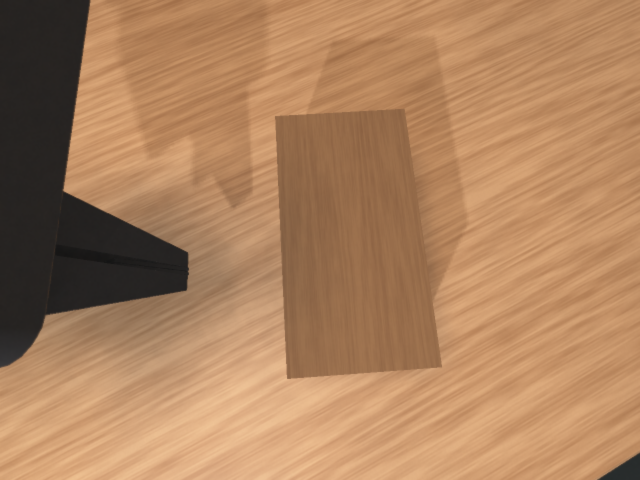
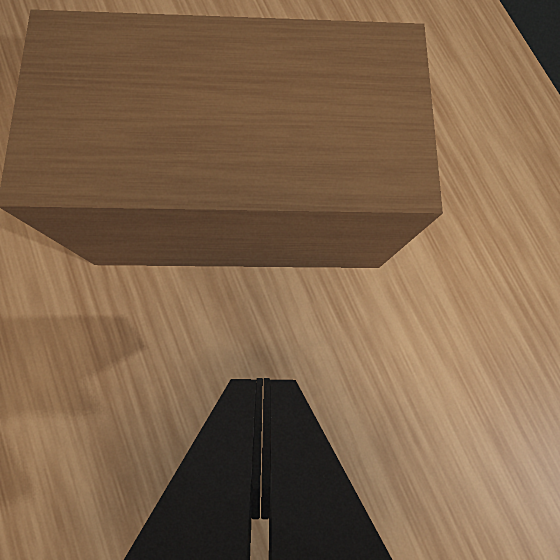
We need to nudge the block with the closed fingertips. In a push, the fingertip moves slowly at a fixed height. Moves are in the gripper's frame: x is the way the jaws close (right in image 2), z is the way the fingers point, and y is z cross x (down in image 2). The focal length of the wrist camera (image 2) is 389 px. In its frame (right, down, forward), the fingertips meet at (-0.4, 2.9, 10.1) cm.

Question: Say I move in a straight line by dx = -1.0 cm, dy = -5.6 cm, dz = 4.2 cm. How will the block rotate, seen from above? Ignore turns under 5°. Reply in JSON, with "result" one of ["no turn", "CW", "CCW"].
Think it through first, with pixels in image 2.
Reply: The push goes from (263, 391) to (235, 146).
In image 2, it goes mostly up.
The center of mass is at (235, 161). Projected to the push's height, it's at (232, 139).
The push's line passes through the center of mass.
Pushing up, through the center of mass, slides it with almost no turn.
Answer: {"result": "no turn"}

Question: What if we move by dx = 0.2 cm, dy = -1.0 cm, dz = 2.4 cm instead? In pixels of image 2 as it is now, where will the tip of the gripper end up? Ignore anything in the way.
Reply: (272, 313)
